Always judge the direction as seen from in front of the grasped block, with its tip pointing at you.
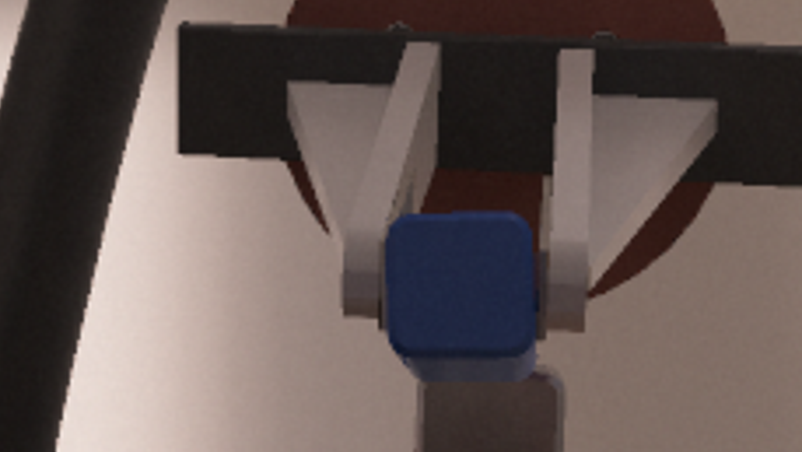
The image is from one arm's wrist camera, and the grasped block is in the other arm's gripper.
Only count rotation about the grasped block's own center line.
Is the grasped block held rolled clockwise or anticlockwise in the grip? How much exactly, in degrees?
anticlockwise, 5 degrees
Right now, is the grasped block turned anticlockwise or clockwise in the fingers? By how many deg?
anticlockwise, 5 degrees
